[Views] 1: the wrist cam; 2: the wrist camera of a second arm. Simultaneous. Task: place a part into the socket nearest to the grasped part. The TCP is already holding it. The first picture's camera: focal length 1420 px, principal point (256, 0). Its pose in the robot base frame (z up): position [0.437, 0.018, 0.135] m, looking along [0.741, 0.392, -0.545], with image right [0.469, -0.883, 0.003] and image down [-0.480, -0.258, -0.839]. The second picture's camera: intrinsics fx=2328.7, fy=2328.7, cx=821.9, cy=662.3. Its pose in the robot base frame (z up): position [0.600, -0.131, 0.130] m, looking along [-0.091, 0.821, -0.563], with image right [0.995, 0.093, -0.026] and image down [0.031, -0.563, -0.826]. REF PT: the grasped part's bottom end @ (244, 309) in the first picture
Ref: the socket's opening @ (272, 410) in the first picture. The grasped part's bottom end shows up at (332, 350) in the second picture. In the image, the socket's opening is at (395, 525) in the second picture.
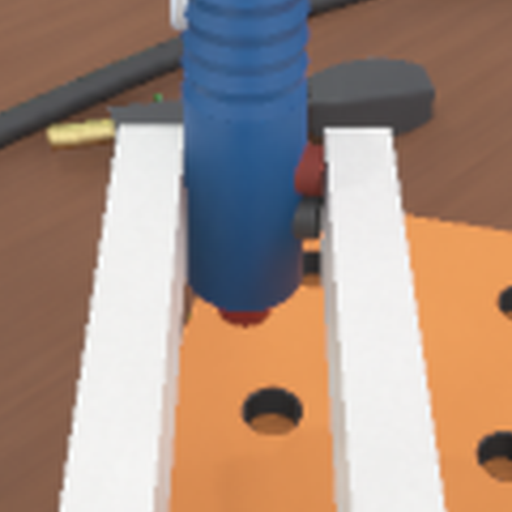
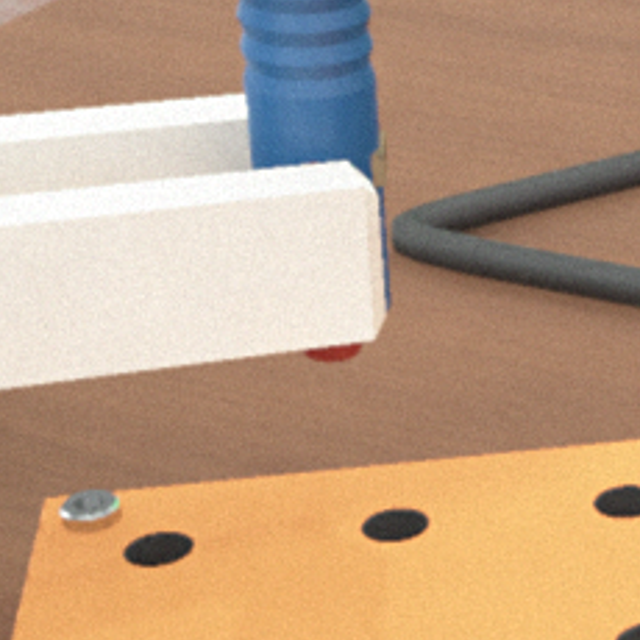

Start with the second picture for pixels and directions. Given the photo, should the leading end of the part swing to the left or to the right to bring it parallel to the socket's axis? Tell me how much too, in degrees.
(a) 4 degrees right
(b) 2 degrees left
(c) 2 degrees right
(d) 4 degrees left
a

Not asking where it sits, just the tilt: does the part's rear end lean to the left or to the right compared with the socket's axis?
Right

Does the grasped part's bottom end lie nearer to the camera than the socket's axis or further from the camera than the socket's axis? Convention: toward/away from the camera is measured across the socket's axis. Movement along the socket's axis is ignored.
Further

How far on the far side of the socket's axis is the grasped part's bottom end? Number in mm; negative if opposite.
3

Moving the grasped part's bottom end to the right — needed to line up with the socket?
Yes

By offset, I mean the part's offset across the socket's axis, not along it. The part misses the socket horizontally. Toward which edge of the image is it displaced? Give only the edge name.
left
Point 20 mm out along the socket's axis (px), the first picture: (274, 281)
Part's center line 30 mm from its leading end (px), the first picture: (245, 63)
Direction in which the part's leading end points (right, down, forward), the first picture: [0.00, 0.87, 0.48]
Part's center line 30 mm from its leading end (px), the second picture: (307, 48)
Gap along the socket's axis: 19 mm
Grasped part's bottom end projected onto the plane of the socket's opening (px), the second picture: (358, 517)
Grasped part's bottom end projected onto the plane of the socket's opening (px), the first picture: (244, 432)

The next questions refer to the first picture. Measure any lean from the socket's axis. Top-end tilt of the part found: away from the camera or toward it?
The top end is tilted 4° away from the camera.

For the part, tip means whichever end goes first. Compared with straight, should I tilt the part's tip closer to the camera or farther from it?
Farther from the camera.
